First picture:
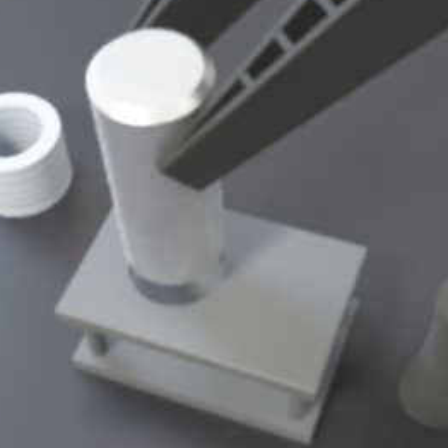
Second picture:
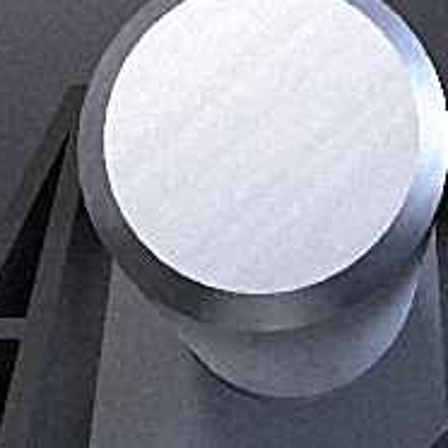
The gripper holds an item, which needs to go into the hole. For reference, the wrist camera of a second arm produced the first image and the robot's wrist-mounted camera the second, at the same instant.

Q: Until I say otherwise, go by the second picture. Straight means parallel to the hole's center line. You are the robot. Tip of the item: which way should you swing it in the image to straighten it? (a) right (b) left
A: b
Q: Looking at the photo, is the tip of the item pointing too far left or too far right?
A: It's pointing too far right.
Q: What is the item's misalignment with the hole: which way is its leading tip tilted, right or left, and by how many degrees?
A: Right, 3 degrees
